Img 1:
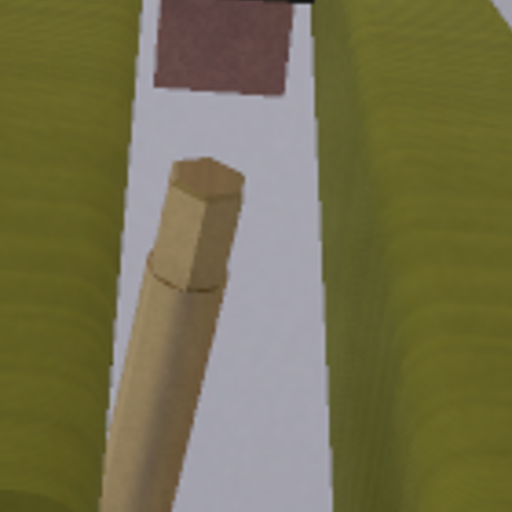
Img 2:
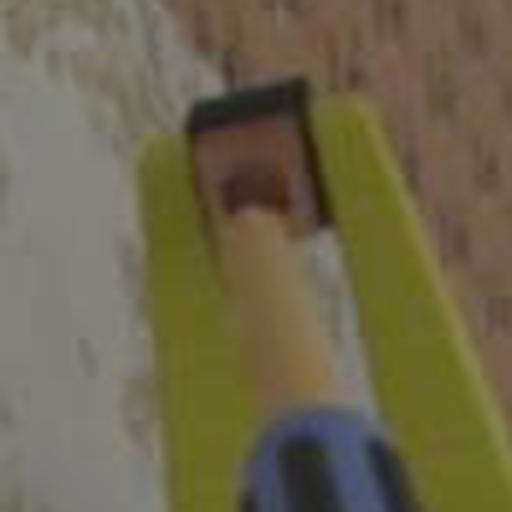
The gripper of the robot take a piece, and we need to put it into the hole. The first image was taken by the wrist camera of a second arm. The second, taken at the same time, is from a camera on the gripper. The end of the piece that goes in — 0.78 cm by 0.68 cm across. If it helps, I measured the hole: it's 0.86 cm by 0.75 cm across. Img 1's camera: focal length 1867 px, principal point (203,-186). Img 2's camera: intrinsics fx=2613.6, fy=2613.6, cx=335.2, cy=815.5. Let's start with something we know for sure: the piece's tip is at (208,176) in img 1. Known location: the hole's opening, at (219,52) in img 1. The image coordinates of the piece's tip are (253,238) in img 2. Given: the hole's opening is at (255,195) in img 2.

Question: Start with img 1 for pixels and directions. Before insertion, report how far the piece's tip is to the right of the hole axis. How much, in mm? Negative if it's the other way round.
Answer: 0.2
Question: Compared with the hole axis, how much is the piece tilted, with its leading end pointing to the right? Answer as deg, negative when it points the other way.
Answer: 6
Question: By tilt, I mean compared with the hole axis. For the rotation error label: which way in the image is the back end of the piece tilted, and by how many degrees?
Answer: Left, 6°
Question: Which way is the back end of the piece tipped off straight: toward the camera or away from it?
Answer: The back end is tipped toward the camera.
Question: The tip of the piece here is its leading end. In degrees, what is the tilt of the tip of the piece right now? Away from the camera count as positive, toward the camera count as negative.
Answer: +6°
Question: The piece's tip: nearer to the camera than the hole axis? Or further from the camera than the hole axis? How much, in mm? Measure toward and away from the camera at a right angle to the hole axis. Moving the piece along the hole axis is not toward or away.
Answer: 2.0 mm nearer
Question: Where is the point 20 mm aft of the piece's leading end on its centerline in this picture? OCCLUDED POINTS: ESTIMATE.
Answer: (167,354)
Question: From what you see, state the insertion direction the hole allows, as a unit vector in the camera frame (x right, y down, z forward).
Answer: [0.08, -0.89, -0.44]
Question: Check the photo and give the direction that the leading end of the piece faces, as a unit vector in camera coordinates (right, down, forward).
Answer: [0.20, -0.92, -0.35]
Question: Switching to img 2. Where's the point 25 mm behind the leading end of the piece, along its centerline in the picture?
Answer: (274,313)
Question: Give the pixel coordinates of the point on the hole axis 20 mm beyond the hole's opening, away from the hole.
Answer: (245,237)
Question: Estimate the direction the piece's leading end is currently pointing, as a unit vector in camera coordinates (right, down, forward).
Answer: [-0.11, -0.49, 0.86]
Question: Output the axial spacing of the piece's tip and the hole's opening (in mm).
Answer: 12.2
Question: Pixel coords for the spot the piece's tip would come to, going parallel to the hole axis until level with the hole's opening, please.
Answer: (259,212)
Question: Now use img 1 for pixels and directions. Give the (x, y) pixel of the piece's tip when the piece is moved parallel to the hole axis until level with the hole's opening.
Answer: (219,64)
